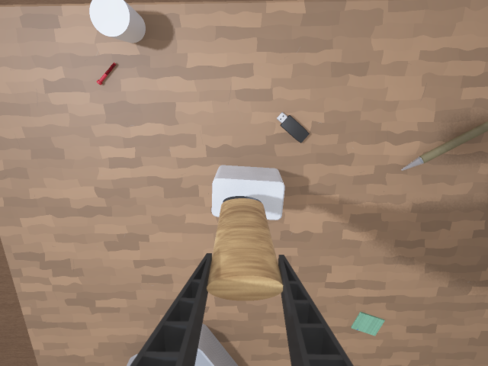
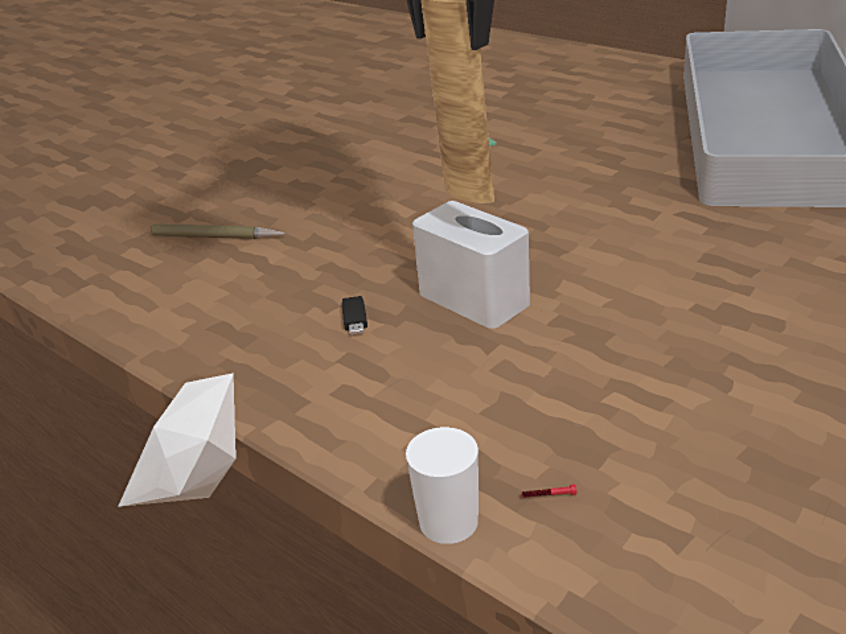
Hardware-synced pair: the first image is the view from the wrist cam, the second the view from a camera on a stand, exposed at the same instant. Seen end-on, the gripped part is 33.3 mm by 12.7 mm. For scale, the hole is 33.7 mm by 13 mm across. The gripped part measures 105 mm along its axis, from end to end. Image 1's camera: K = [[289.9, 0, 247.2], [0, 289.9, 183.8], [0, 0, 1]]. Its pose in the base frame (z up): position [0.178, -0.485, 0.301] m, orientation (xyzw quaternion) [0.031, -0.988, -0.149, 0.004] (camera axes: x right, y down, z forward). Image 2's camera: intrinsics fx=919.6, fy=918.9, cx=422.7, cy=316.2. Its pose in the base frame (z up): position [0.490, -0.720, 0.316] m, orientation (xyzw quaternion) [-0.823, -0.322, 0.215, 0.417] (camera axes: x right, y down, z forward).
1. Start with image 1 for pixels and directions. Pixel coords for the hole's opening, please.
(242, 203)
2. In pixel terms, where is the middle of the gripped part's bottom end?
(242, 206)
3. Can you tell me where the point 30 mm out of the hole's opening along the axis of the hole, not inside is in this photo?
(241, 217)
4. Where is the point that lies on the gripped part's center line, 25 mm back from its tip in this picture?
(242, 218)
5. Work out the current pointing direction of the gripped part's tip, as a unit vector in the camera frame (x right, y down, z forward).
[-0.03, -0.27, 0.96]
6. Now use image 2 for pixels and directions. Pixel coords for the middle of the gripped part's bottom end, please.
(469, 194)
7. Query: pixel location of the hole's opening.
(478, 225)
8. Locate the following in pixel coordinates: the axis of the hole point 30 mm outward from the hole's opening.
(475, 176)
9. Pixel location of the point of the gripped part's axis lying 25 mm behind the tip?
(464, 152)
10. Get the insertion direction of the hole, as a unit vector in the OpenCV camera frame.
[0.09, 0.82, 0.56]
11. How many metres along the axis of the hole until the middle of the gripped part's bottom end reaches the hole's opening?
0.0212 m
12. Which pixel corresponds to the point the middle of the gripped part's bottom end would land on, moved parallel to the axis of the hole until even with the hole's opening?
(471, 229)
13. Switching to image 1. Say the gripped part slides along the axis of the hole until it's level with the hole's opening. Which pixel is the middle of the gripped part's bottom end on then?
(242, 196)
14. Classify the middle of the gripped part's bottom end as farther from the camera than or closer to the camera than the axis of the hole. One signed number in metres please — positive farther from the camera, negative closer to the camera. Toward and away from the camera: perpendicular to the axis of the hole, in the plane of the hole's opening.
-0.0057
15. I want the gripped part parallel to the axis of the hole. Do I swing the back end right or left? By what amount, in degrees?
2° left
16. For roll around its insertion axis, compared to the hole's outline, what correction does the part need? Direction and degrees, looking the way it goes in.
Clockwise 2°
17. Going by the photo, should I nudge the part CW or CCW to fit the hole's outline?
Nudge it 2° CW.
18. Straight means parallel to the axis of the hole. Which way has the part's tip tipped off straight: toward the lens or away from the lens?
Away from the lens, by 2°.
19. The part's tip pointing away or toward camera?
away
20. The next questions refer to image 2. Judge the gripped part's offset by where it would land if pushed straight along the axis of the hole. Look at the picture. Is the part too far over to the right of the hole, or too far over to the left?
left
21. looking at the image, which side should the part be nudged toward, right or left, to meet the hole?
right
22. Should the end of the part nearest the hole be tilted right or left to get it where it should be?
left
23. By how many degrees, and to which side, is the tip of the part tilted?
2° to the right
